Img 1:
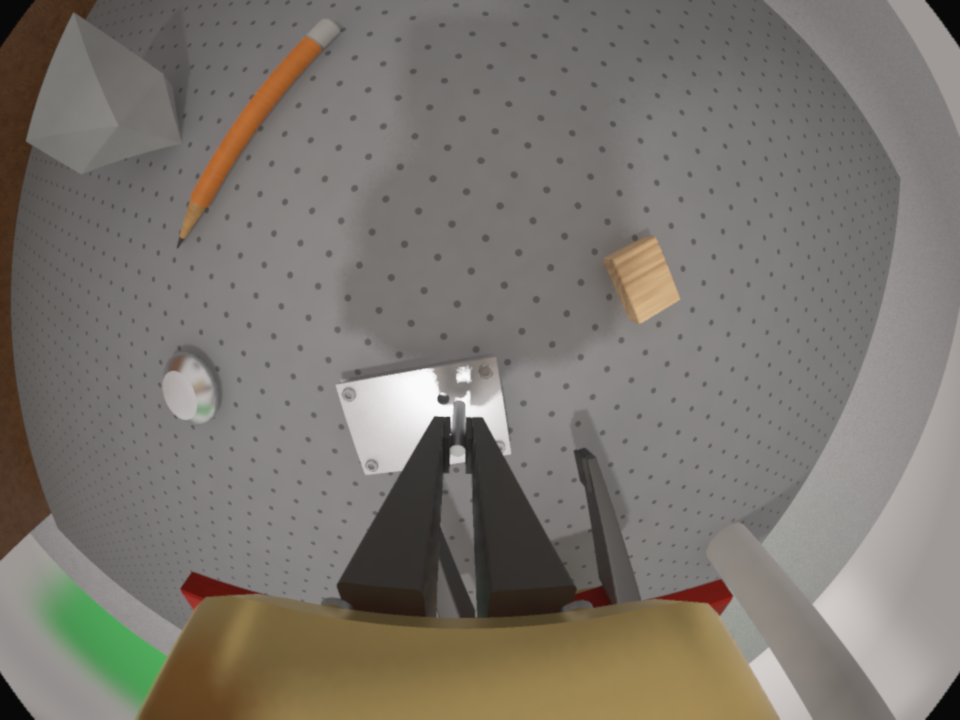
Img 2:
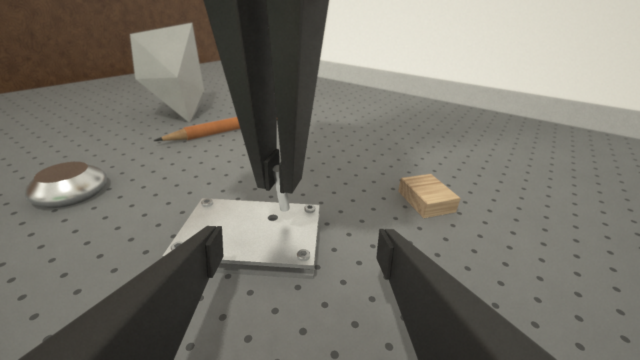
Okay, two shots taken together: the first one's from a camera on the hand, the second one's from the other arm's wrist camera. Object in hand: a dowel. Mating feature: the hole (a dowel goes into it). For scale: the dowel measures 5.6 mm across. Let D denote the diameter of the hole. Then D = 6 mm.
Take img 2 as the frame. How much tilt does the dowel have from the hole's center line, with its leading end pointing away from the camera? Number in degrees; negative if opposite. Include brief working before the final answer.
If it were straight, the dowel would be seen about 53° from end-on
It's seen about 43° from end-on
Its rear end leans 53 - 43 = 10° toward the camera, so its leading end points away from the camera
Final answer: 10
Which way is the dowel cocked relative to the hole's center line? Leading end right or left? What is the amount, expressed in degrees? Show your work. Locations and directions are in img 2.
Leading end at (284, 208)
20 mm back along its center line: (280, 181)
If it were straight, that would be at (283, 177)
The difference has a component of 3.6 px left
At about 1.92 px/mm, that's 3.6 / 1.92 = 1.9 mm
Its rear end leans asin(1.9 / 20) = 5° that way, so its leading end points right
Final answer: Right, 5 deg
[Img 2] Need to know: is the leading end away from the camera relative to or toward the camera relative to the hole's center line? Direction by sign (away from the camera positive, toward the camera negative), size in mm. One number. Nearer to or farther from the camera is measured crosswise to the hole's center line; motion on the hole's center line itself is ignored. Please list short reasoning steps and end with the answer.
Img 2: leading end at (284, 208), hole at (272, 217)
Img 1: leading end at (459, 405), hole at (443, 399)
Let g be the gap along the axis, d the offset away from img 2's camera, and s the offset to the right in img 2
s ≈ 7.1 mm
In img 2 it looks 4.8 mm out along the axis: 0.78 g + 0.62 d - 0.02 s = 4.8
In img 1 it looks 1.7 mm out along the axis: 0.38 g - 0.8 d - 0.46 s = 1.7
Solving: g = 8.2 mm, d = -2.3 mm
Final answer: -2.3
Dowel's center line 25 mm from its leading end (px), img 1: (457, 443)
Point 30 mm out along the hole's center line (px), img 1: (439, 429)
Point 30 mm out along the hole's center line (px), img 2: (269, 173)
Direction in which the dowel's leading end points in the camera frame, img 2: [0.04, 0.74, 0.67]
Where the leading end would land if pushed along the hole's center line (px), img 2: (285, 219)
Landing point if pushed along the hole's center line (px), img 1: (459, 398)
